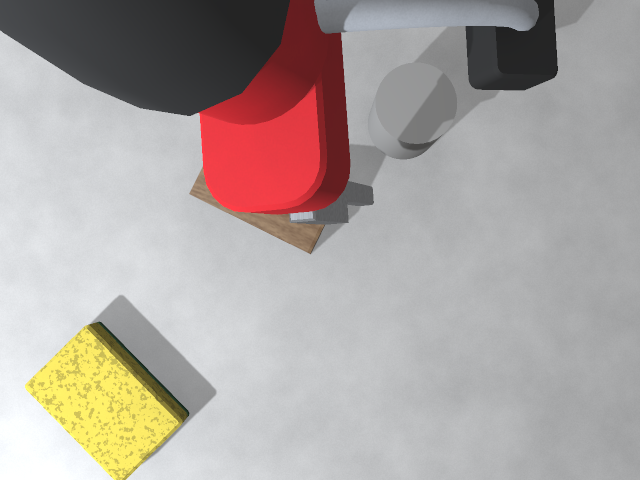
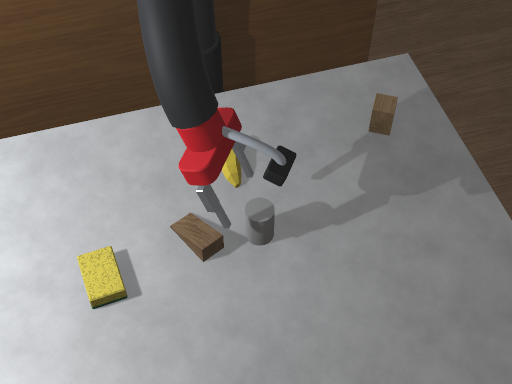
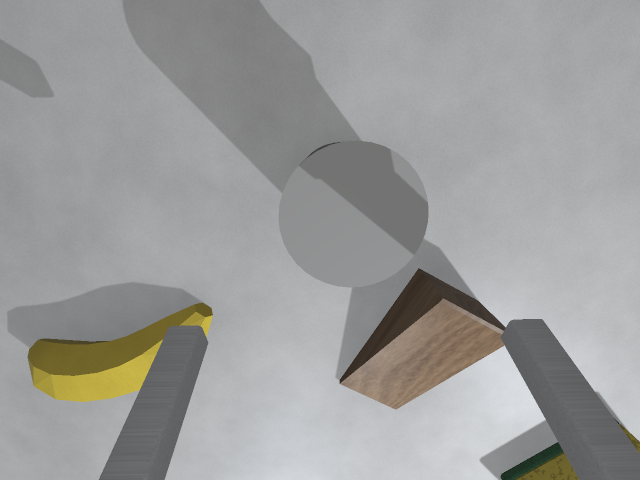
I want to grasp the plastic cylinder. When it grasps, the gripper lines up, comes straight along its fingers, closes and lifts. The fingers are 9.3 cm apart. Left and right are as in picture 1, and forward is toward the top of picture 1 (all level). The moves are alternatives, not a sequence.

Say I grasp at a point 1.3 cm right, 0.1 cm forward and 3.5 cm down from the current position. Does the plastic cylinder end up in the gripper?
No.

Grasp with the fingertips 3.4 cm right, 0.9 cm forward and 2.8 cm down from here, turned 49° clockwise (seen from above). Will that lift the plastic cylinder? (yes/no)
yes

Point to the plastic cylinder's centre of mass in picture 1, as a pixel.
(409, 114)

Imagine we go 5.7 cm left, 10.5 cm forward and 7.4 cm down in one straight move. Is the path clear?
No

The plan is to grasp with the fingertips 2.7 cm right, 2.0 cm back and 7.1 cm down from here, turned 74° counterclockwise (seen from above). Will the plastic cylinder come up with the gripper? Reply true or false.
false
